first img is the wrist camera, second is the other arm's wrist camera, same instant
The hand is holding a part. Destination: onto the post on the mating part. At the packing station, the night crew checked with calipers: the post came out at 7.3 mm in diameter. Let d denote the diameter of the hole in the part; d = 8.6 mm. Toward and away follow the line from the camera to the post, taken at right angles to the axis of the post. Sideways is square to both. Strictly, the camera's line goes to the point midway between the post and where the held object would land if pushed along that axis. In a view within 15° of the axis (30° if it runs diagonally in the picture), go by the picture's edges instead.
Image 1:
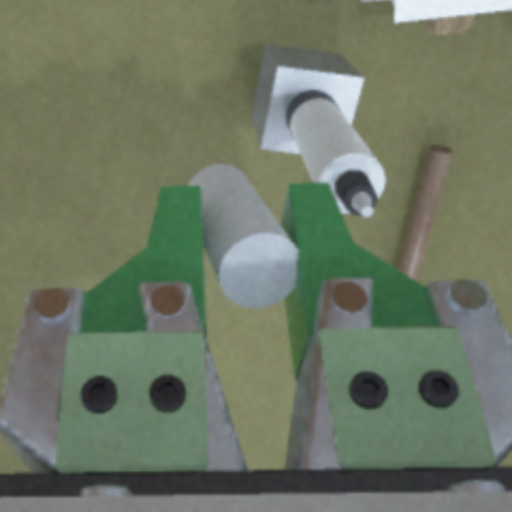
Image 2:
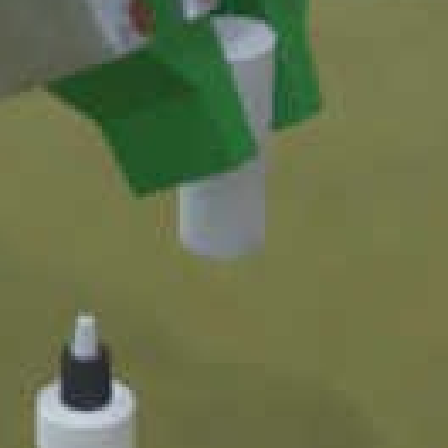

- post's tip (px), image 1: (367, 211)
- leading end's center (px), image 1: (217, 194)
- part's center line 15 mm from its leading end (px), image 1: (236, 228)
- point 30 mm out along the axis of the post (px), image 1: (419, 301)
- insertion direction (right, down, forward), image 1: [0.01, -0.47, 0.88]
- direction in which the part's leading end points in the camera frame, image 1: [-0.14, -0.42, 0.90]
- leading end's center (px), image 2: (222, 236)
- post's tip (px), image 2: (85, 319)
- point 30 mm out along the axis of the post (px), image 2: (84, 95)
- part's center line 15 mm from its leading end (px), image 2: (224, 142)
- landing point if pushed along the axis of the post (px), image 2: (221, 250)
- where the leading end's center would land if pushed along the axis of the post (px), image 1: (217, 190)

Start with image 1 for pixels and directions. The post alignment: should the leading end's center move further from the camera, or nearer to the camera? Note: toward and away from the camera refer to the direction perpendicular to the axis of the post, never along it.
further

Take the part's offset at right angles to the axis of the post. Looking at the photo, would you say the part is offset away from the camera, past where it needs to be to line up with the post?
No

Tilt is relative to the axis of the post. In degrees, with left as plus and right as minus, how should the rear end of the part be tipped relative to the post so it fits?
+9.2°

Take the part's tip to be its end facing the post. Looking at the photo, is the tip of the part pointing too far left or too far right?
It's pointing too far left.

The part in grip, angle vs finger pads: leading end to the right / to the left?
left

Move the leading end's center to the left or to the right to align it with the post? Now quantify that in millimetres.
24.7 mm right

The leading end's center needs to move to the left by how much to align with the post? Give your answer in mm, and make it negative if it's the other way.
-24.7

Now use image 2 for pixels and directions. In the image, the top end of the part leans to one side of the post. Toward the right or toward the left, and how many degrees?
Toward the left, 1.9°

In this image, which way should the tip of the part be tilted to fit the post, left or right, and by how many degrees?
Left, 1.9 degrees

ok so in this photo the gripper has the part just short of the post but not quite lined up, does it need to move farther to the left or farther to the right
farther to the left

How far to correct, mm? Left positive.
18.6 mm
